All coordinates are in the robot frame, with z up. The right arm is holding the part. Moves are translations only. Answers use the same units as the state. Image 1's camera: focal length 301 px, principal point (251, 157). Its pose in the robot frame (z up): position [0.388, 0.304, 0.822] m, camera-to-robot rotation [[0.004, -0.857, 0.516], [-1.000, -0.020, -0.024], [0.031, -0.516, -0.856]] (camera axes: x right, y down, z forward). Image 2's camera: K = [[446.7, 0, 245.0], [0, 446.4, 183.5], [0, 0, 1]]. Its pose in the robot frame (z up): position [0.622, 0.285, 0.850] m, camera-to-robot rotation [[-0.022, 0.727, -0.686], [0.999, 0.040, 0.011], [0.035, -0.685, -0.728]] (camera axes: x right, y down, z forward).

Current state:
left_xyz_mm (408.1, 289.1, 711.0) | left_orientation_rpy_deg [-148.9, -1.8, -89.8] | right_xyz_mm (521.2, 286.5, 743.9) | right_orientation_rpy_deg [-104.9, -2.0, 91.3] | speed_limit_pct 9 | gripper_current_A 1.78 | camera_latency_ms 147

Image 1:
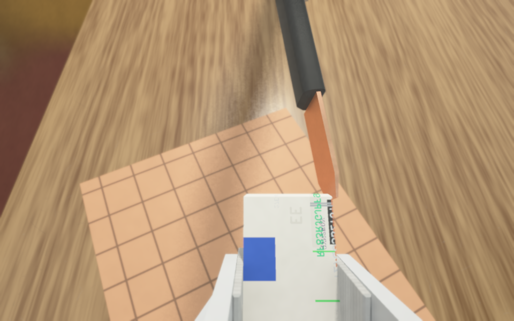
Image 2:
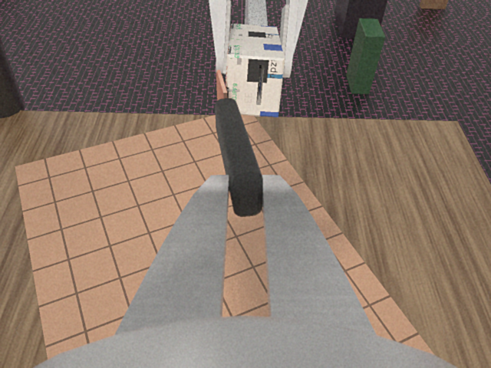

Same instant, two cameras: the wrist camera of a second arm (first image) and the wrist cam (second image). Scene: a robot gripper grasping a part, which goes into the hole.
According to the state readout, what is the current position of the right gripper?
(521.2, 286.5, 743.9)

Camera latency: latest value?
147 ms
